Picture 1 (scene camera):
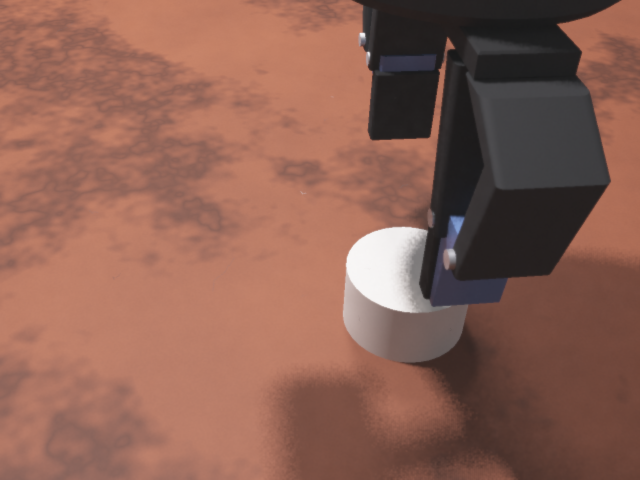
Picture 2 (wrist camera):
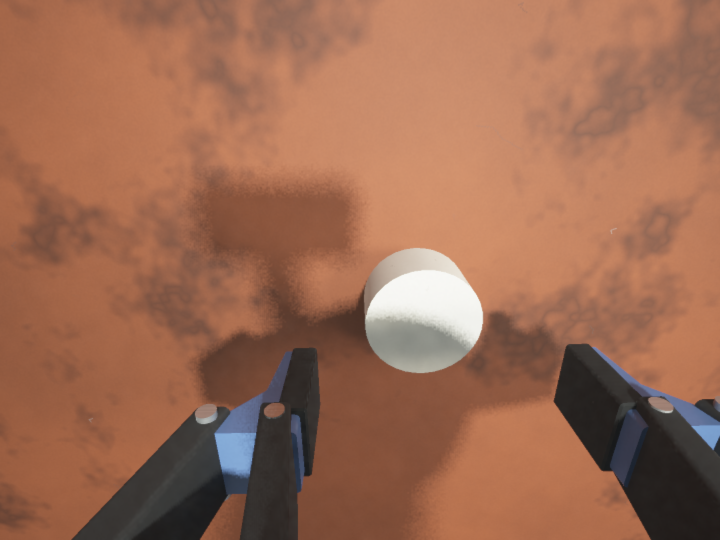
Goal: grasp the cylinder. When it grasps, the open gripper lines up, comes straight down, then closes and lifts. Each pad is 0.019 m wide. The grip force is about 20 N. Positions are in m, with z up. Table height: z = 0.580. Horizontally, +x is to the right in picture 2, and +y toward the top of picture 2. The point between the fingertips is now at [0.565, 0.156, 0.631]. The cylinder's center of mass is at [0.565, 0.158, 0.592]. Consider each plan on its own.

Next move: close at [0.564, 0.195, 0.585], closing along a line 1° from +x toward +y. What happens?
The fingers miss it, and close on air.

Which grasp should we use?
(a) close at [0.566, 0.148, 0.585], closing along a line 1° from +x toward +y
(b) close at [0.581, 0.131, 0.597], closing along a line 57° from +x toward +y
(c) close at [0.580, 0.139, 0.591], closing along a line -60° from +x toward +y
(a)

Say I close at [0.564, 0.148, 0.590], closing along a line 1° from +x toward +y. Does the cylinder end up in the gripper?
Yes

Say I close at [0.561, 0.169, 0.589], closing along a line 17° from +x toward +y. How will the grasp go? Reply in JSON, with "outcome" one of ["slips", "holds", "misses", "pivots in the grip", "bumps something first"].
{"outcome": "holds"}

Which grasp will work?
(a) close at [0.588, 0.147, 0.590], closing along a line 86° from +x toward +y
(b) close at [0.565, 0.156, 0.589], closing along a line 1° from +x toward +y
(b)
